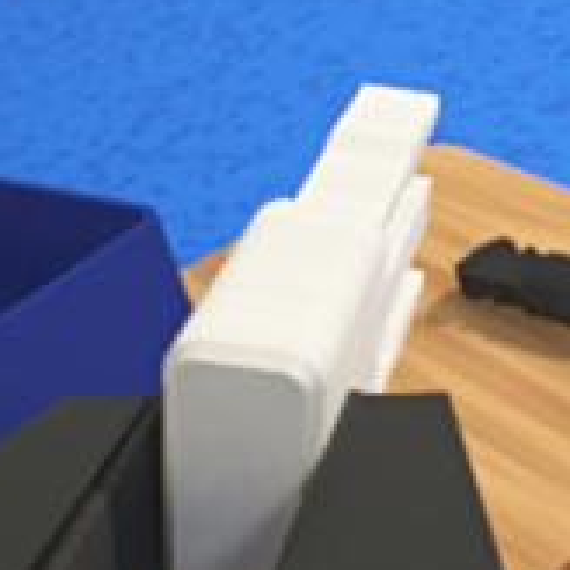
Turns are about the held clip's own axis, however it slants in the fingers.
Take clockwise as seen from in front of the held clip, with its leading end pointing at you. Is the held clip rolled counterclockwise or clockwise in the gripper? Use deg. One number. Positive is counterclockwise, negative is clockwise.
11
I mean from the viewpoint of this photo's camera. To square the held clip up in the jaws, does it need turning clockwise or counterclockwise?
Counterclockwise
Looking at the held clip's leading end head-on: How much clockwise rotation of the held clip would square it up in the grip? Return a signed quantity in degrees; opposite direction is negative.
11
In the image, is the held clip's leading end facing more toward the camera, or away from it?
Away
